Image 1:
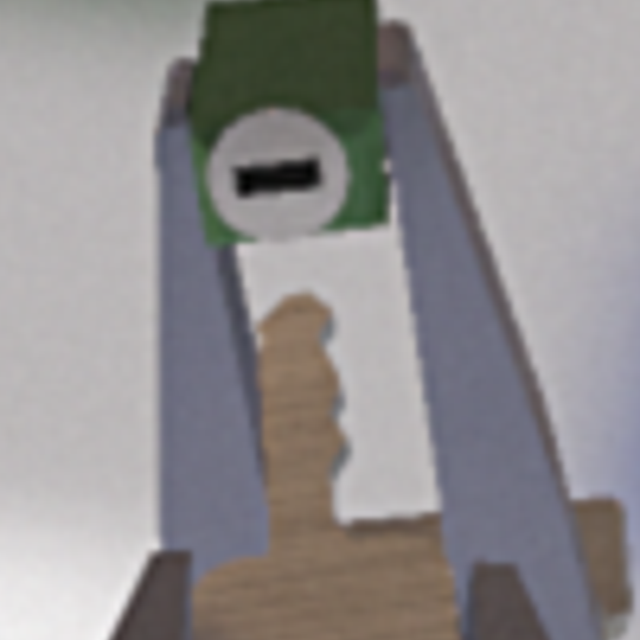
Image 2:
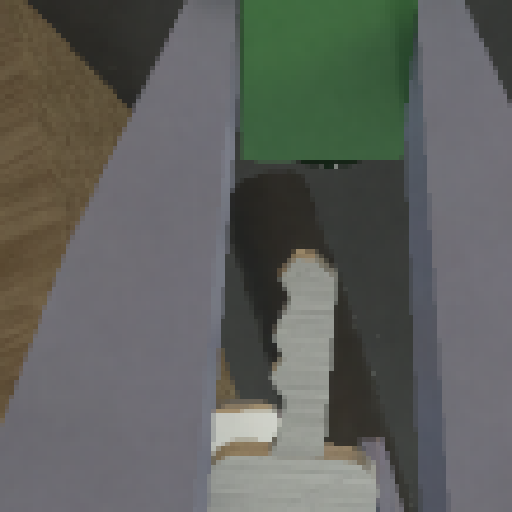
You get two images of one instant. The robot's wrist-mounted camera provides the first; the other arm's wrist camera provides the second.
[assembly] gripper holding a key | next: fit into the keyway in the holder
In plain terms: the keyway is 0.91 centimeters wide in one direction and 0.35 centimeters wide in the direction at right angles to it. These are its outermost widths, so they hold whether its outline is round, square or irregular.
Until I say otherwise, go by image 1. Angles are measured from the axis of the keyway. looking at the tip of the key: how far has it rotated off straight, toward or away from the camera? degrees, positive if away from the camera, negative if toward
-18°
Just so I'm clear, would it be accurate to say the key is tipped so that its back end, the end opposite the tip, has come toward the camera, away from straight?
No
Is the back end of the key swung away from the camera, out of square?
Yes
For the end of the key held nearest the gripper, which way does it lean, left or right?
right
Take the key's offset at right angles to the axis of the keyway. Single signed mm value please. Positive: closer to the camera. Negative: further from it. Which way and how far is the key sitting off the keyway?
-4.1
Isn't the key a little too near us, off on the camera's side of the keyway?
No
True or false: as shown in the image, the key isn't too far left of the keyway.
True
